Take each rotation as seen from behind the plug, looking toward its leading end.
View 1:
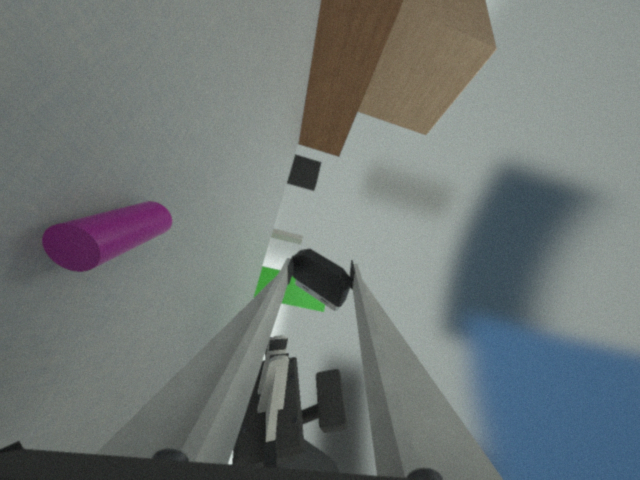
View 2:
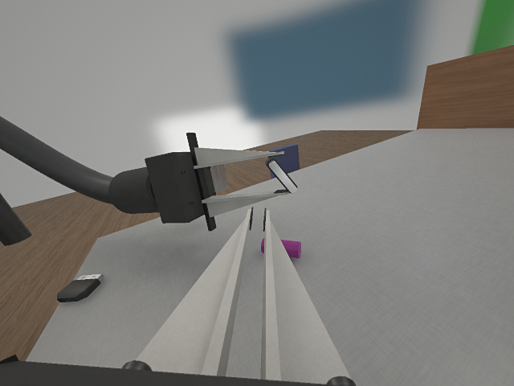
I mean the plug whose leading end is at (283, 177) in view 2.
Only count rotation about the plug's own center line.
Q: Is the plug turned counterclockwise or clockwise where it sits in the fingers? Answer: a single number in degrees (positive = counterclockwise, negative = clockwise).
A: -31
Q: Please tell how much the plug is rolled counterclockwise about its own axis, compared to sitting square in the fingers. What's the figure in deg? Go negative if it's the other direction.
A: -31
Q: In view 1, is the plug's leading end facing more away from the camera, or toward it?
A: Away
